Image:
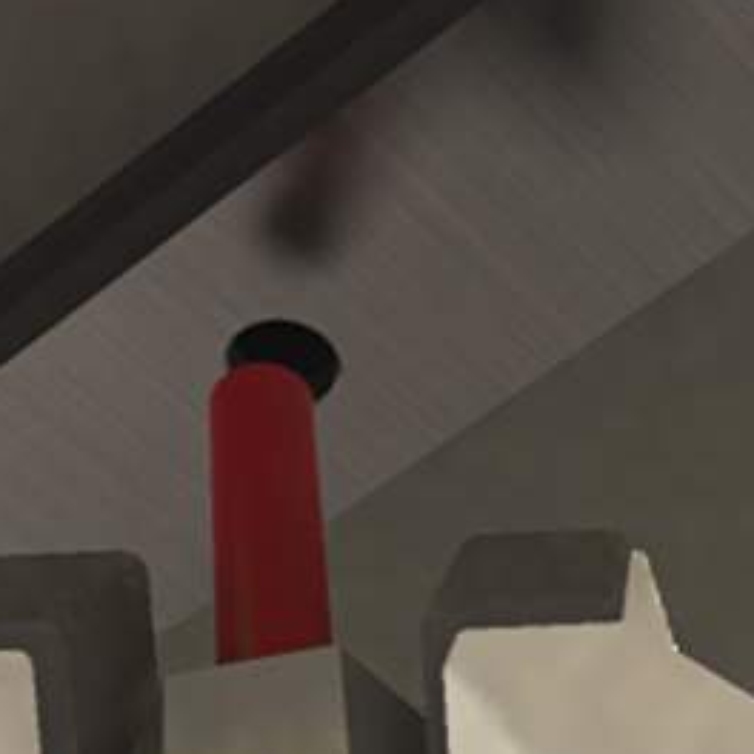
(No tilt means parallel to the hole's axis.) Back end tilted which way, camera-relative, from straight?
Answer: Toward the camera.
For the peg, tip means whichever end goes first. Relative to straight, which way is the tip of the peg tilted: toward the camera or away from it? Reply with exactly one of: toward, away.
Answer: away
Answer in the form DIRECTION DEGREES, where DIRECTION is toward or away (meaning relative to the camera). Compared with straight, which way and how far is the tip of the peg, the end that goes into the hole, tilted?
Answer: away 3
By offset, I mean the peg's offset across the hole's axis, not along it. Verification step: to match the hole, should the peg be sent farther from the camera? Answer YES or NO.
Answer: YES
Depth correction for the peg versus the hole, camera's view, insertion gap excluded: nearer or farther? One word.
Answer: farther
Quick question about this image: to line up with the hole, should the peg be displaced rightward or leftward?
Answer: It should be displaced rightward.
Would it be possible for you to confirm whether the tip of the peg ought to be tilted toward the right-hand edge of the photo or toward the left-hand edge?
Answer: It ought to be tilted toward the right-hand edge.
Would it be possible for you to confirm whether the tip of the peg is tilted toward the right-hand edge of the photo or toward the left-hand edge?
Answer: It is tilted toward the left-hand edge.
